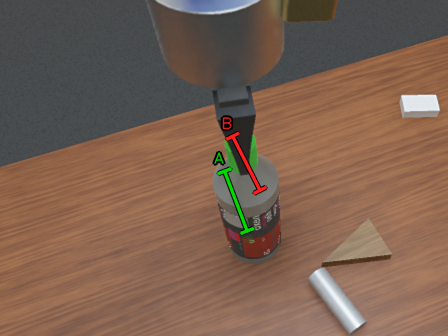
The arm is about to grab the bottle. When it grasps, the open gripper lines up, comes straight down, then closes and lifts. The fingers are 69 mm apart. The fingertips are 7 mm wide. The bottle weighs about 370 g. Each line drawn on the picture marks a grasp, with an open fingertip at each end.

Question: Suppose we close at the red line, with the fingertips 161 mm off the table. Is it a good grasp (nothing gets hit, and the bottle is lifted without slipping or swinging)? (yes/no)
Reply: yes
